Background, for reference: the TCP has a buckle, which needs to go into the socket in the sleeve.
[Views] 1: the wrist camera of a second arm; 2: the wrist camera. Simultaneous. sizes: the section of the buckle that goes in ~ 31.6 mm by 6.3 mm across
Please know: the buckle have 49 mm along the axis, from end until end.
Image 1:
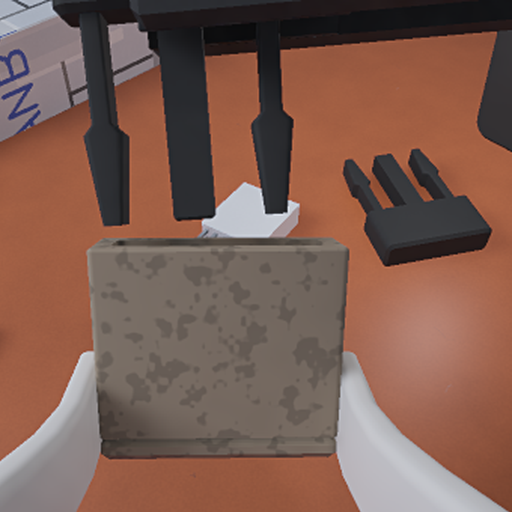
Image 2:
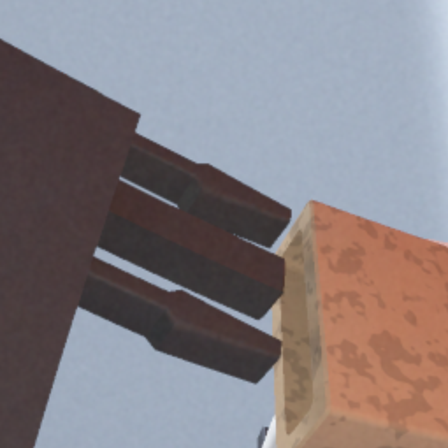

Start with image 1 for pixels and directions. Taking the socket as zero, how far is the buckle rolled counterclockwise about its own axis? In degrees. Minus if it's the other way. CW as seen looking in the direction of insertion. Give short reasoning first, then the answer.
Across its tip, its midline runs from (106, 226) to (286, 212)
Matched to the socket, that would run from (106, 226) to (285, 212)
So it's rolled about 2° clockwise
Answer: -2
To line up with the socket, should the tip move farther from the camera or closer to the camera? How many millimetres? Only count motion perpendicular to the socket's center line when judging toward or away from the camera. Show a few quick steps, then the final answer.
Image 1: tip at (195, 219), socket at (217, 242)
Image 2: tip at (274, 290), socket at (294, 324)
Let g be the gap along the axis, d the offset away from image 1's camera, and s the offset to the right in image 1
s ≈ -3.4 mm
In image 1 it looks 3.6 mm out along the axis: 0.99 g + 0.13 d = 3.6
In image 2 it looks -3.5 mm across the axis (down is positive): -0.74 d + 0.67 s = -3.5
Solving: g = 3.4 mm, d = 1.7 mm
Answer: Closer, 1.7 mm
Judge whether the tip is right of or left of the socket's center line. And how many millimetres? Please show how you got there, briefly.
Tip at (195, 219), socket at (217, 242)
Gap along the axis ≈ 3.4 mm
Pushed straight in, it lands at (196, 241)
Its miss has a component of 21.7 px left
Scale that way ≈ 6.31 px/mm
Offset = 21.7 / 6.31 = 3.4 mm
Answer: Left, 3.4 mm
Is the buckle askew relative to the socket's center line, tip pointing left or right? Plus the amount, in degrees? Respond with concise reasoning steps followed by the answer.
Tip at (195, 219)
20 mm back along its center line: (184, 82)
If it were straight, that would be at (193, 80)
The difference has a component of 9.3 px left
At about 6.73 px/mm, that's 9.3 / 6.73 = 1.4 mm
Its rear end leans asin(1.4 / 20) = 4° that way, so its tip points right
Answer: Right, 4°
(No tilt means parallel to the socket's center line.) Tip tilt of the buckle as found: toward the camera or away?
As found, the tip is tilted 4° toward the camera.
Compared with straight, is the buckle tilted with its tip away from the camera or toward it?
It's tilted with its tip toward the camera.
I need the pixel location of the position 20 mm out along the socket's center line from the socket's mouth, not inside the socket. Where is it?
(217, 105)
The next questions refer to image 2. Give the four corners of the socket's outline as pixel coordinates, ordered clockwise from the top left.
(301, 225), (314, 404), (286, 439), (278, 260)
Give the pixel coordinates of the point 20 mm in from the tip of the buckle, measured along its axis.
(136, 226)
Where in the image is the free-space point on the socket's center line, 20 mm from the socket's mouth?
(148, 276)
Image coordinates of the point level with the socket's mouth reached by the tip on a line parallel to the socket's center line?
(298, 298)
